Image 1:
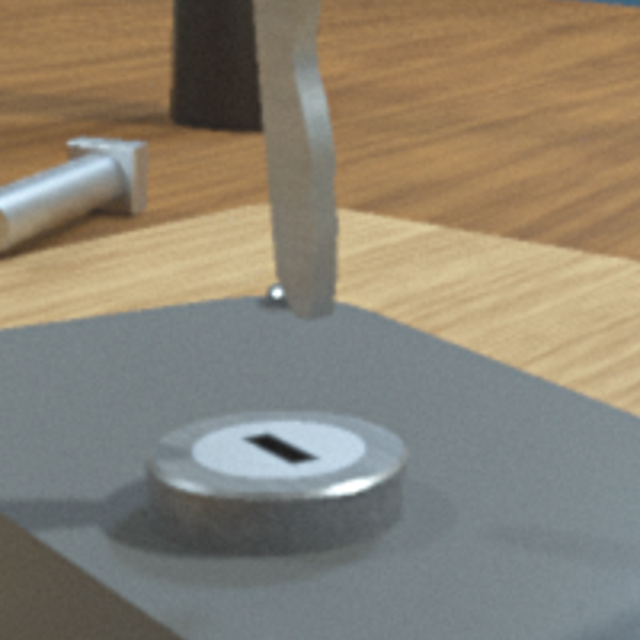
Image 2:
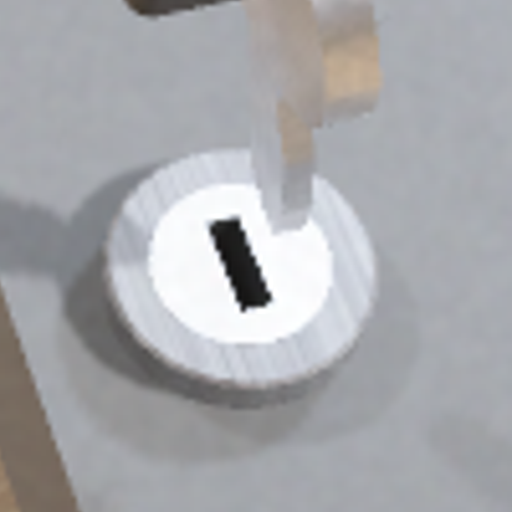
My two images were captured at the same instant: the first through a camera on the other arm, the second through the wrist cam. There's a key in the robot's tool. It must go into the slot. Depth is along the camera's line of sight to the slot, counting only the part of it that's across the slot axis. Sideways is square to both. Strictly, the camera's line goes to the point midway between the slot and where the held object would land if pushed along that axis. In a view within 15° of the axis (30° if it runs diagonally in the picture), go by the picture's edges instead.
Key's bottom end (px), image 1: (313, 316)
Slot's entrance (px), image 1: (280, 449)
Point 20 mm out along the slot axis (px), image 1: (289, 200)
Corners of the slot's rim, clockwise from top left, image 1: (240, 438), (268, 432), (321, 459), (292, 466)
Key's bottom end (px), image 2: (282, 220)
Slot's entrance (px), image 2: (239, 263)
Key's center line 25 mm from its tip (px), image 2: (283, 36)
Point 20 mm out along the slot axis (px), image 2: (266, 148)
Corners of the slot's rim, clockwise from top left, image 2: (205, 223), (237, 215), (274, 303), (241, 312)
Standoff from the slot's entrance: 11 mm
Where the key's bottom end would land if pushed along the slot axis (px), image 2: (266, 280)
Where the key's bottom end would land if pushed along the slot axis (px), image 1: (308, 452)
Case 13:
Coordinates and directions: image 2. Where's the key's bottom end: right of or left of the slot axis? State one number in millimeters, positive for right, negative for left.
2
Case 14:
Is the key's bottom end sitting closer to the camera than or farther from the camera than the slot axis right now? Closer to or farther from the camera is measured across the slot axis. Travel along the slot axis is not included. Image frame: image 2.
Closer
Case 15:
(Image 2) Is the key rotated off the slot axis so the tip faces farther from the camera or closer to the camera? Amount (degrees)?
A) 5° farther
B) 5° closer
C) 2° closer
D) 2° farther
C
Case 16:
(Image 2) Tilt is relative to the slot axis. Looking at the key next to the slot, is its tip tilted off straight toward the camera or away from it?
Its tip is tilted off toward the camera.
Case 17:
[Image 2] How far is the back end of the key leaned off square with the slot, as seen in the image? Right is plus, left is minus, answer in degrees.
-6°
